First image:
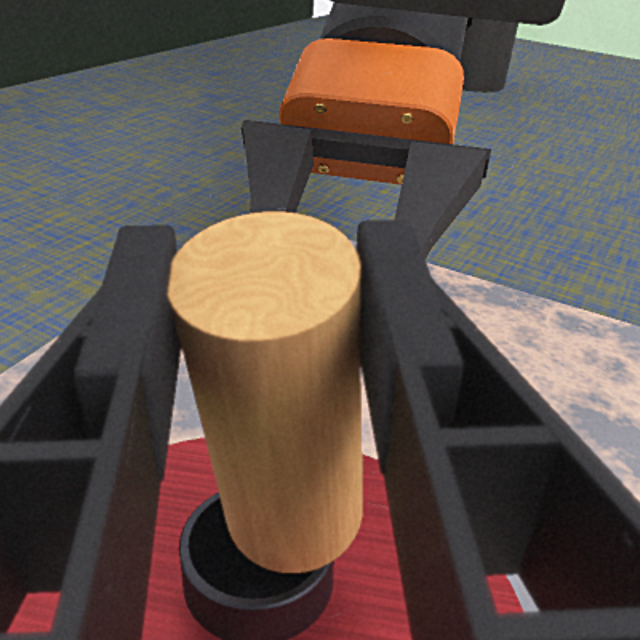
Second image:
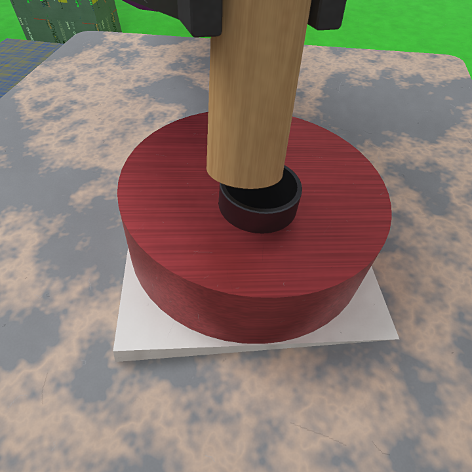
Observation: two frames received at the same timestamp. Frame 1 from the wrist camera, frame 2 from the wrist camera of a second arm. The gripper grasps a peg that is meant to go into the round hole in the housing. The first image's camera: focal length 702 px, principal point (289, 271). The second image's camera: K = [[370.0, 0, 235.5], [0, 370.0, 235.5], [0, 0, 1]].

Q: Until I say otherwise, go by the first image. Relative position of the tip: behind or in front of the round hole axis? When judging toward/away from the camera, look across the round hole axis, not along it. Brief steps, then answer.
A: The first image: tip at (294, 506), round hole at (256, 538)
The second image: tip at (244, 170), round hole at (261, 182)
Let g be the gap along the axis, d the offset away from the first image's camera, and s the offset to the right in the first image
s ≈ 7.6 mm
In the first image it looks 5.6 mm out along the axis: 0.65 g + 0.76 d - 0.03 s = 5.6
In the second image it looks 3.6 mm out along the axis: 0.76 g - 0.58 d - 0.29 s = 3.6
Solving: g = 8.2 mm, d = 0.7 mm
Answer: behind

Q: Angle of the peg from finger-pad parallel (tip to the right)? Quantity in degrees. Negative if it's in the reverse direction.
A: 4

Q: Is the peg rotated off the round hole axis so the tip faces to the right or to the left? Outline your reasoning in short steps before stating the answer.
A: Tip at (294, 506)
50 mm back along its center line: (270, 331)
If it were straight, that would be at (292, 288)
The difference has a component of 23.9 px to the left
At about 6.3 px/mm, that's 23.9 / 6.3 = 3.8 mm
Its back end leans asin(3.8 / 50) = 4° that way, so its tip points to the right
Answer: right

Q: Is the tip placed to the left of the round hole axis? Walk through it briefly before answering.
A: Tip at (294, 506), round hole at (256, 538)
Gap along the axis ≈ 8.1 mm
Pushed straight in, it lands at (294, 534)
Its miss has a component of 37.3 px to the right
Scale that way ≈ 4.9 px/mm
Offset = 37.3 / 4.9 = 7.6 mm
Answer: no

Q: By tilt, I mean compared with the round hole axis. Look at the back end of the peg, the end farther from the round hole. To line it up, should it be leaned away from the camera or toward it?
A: Away
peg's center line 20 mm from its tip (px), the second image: (250, 114)
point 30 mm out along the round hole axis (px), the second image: (272, 111)
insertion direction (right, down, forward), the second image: [-0.07, 0.65, 0.76]
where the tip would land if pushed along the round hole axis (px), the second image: (242, 187)
